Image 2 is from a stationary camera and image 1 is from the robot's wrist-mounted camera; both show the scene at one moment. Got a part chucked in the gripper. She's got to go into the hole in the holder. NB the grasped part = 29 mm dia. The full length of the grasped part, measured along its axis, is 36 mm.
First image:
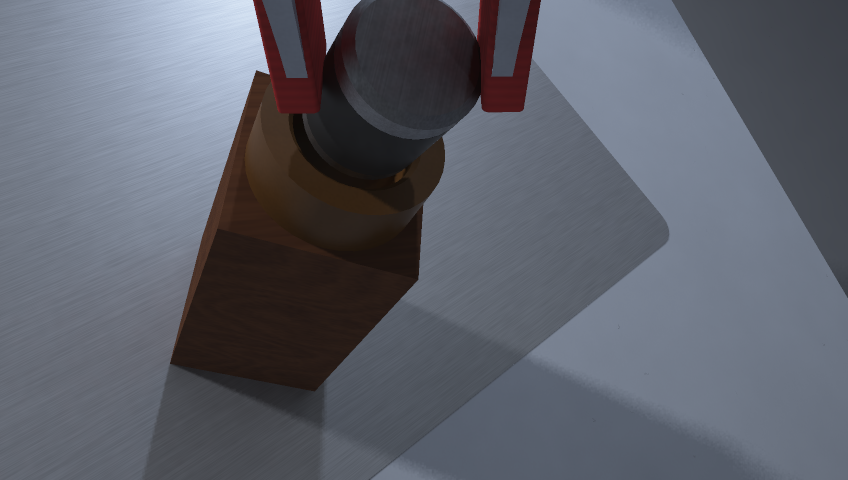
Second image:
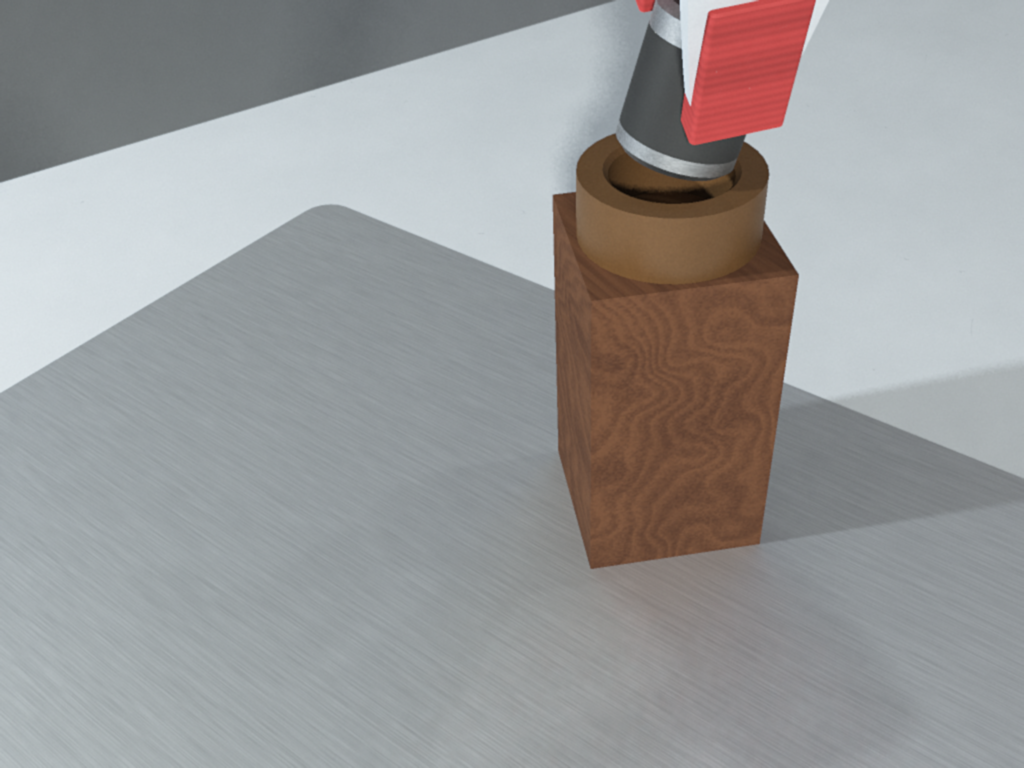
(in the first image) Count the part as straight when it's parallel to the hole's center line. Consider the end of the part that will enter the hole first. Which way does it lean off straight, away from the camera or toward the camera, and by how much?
Away from the camera, 15°
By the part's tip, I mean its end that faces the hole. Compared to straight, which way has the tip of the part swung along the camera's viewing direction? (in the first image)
Away from the camera
